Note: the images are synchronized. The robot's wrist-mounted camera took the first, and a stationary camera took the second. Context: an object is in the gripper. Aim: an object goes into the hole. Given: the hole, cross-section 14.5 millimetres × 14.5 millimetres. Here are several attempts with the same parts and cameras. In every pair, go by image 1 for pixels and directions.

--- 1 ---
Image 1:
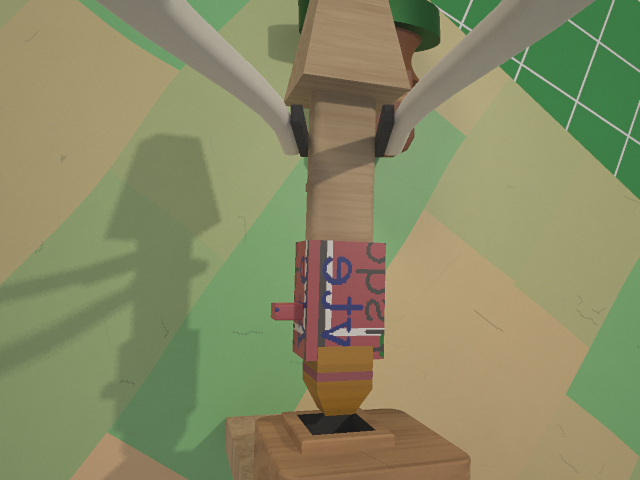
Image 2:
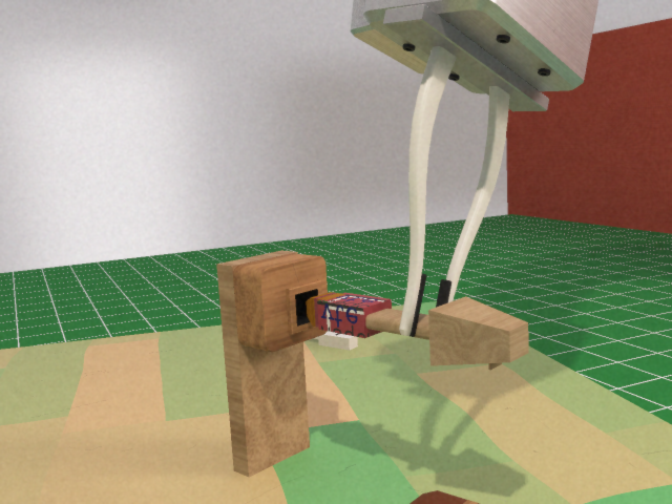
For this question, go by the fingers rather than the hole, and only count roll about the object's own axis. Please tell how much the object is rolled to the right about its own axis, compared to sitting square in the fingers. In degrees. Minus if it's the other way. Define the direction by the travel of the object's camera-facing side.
19
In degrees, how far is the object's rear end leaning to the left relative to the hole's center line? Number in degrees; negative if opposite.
0

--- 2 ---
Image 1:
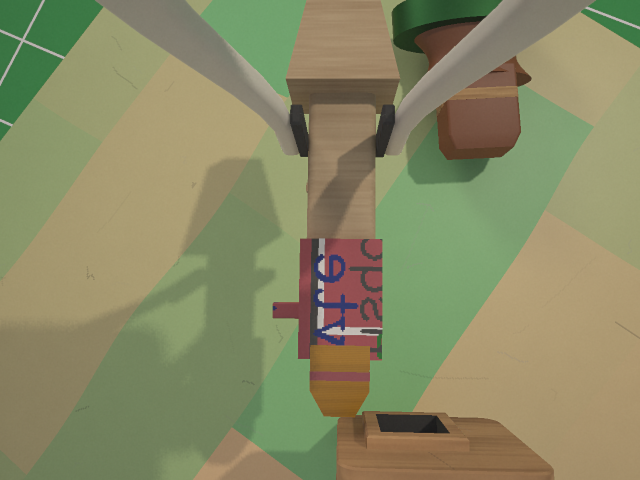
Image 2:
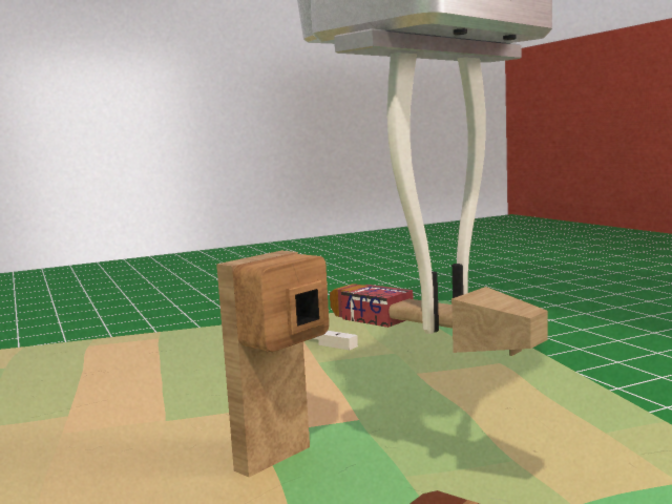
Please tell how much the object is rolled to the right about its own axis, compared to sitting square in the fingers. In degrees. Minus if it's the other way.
0
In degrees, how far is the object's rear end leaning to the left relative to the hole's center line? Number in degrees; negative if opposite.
0

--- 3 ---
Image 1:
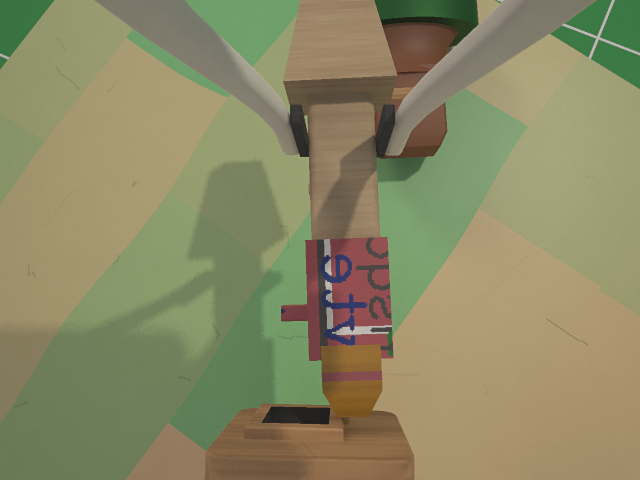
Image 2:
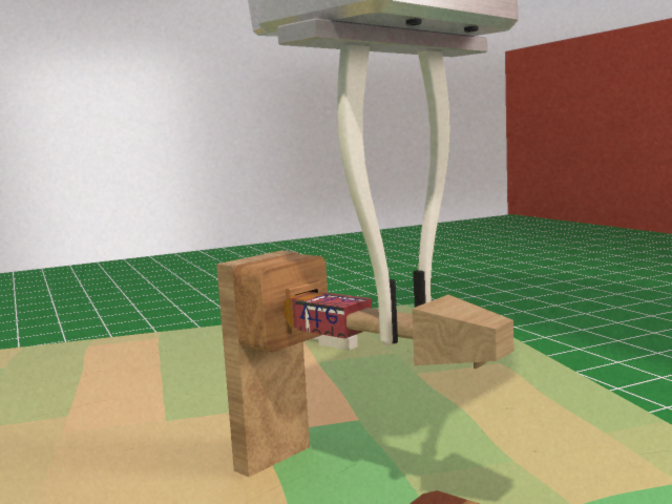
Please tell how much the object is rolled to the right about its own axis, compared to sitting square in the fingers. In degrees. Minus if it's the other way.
0
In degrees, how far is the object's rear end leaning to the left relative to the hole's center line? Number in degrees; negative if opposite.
3

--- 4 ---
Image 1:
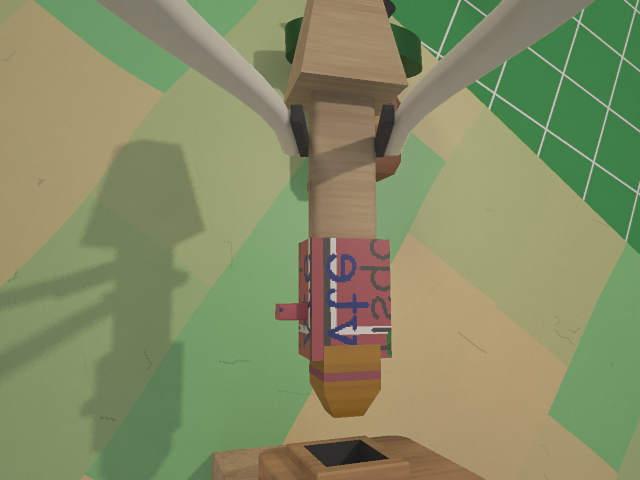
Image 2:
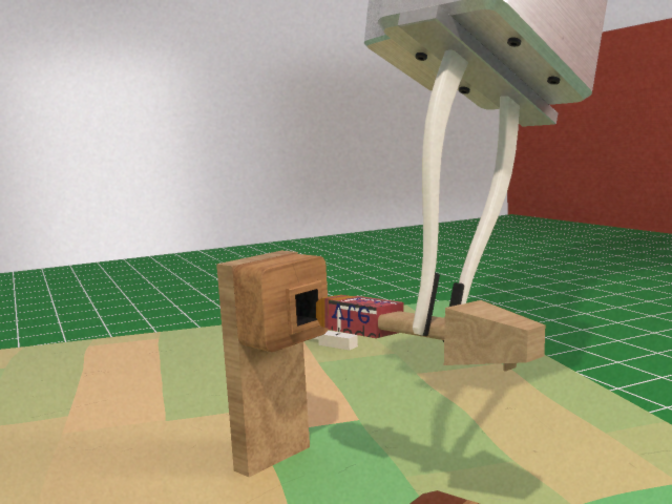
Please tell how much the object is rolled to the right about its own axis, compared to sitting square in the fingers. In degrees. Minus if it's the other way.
18
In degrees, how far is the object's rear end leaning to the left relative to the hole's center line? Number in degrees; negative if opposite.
1
